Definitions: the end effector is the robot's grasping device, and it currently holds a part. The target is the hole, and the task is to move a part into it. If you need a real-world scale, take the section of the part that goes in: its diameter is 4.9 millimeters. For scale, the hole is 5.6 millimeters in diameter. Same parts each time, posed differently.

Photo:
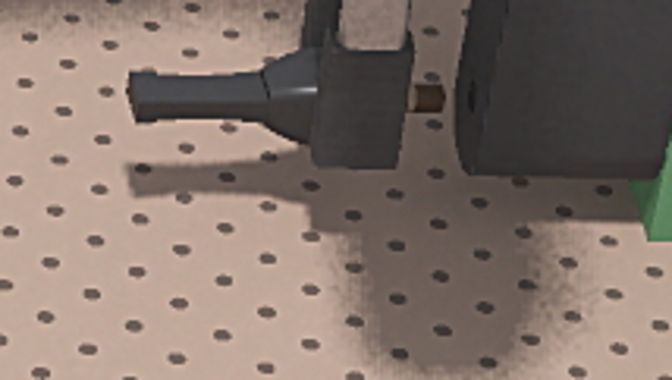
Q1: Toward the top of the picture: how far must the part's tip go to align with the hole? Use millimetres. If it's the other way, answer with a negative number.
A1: 0.4
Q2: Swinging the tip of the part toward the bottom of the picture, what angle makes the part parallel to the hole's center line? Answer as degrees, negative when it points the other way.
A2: 1
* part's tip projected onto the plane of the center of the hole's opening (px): (469, 98)

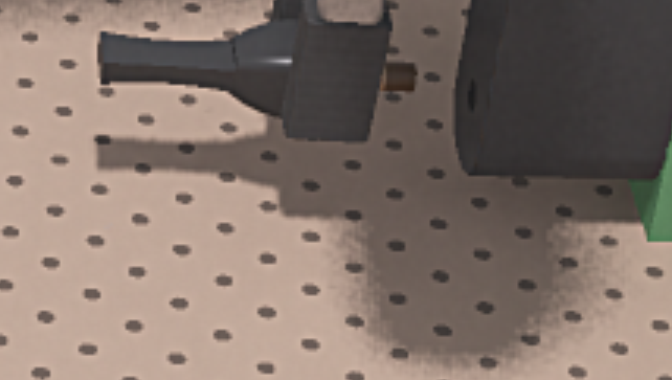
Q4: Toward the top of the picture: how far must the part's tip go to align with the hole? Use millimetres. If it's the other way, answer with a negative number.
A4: -2.9
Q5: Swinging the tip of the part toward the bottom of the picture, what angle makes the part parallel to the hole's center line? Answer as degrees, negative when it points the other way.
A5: -2
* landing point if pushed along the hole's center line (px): (470, 78)

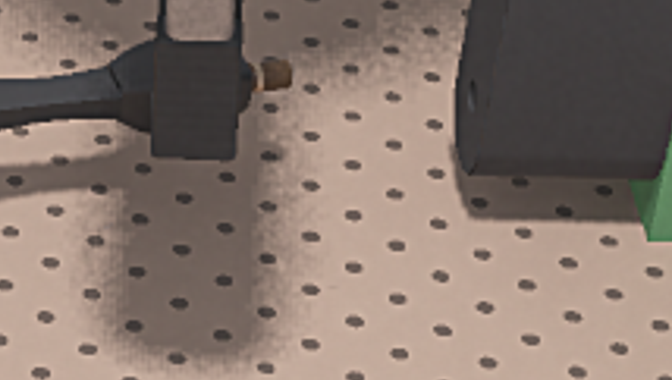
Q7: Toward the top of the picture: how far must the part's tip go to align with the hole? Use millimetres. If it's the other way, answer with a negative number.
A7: -2.9
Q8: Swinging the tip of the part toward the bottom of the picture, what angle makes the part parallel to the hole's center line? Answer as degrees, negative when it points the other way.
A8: 7
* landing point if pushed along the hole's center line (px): (464, 78)

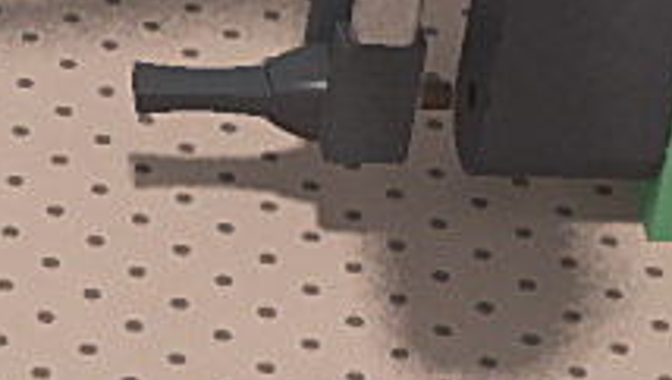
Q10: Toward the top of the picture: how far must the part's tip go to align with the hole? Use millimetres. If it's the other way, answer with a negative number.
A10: 0.0
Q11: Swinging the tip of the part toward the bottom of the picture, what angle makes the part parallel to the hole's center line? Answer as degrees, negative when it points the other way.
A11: 0
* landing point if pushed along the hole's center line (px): (472, 96)

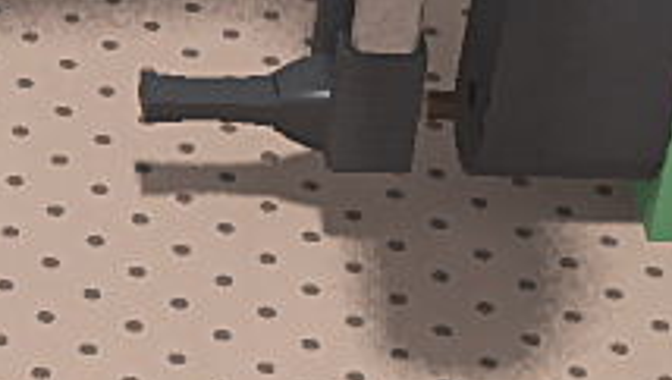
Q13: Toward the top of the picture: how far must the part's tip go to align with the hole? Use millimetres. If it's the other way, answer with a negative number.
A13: 1.6
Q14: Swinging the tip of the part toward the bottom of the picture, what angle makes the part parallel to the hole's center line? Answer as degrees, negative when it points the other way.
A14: 0
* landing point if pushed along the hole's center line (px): (470, 105)

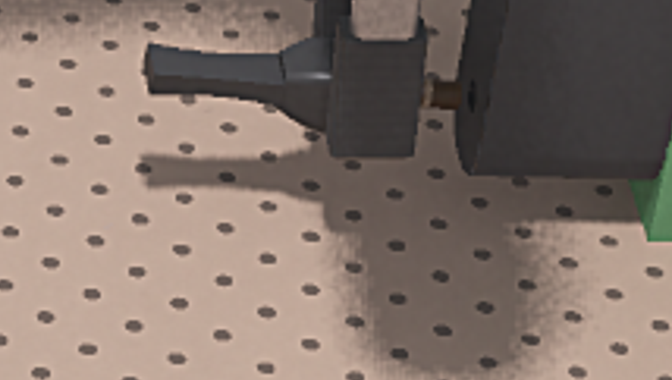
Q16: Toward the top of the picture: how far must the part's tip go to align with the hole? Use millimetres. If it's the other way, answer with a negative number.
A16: 0.0
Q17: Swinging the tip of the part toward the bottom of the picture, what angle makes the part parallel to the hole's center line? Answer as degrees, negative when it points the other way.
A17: -3
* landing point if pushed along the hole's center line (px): (472, 96)

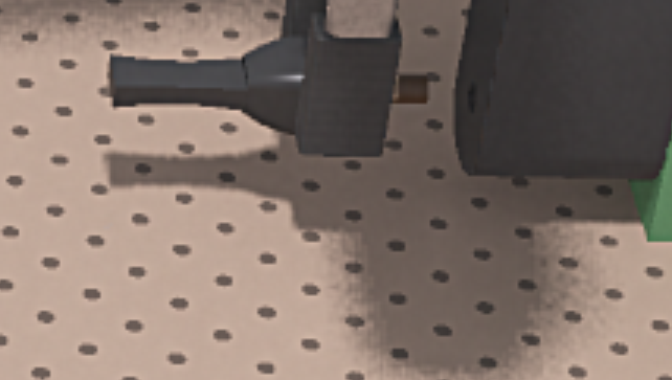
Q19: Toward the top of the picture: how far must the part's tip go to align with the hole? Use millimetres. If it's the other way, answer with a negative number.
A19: -1.0
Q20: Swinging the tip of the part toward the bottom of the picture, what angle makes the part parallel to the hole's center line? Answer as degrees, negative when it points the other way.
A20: 0
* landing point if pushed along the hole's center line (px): (473, 90)

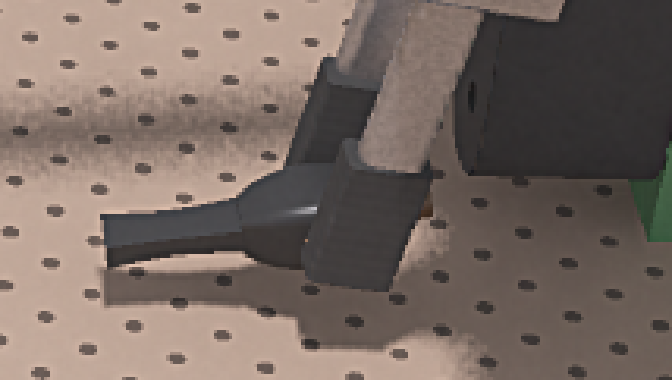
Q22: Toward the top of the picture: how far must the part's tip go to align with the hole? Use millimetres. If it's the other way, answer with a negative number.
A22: 17.4
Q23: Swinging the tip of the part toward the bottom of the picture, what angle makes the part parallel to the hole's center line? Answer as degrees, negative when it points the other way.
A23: 8
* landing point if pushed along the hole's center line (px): (502, 203)
